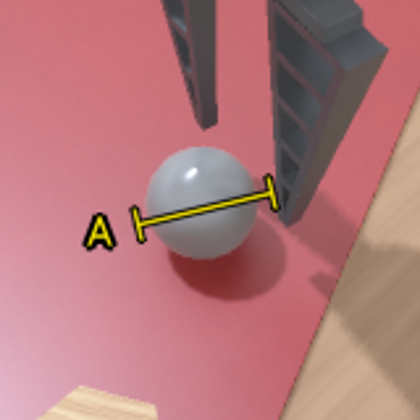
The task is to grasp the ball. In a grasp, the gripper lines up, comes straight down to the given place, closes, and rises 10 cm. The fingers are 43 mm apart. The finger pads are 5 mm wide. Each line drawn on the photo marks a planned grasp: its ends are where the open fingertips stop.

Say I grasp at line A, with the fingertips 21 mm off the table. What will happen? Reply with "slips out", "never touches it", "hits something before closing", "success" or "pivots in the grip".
success
